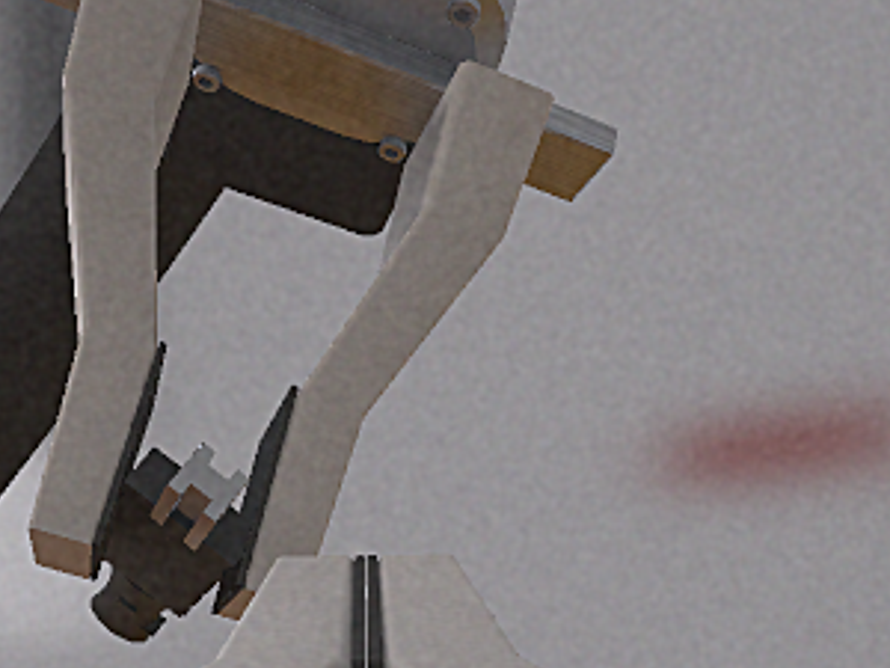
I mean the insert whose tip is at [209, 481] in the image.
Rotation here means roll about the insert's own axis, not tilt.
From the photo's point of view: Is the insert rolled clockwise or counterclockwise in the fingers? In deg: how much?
Clockwise, 21°
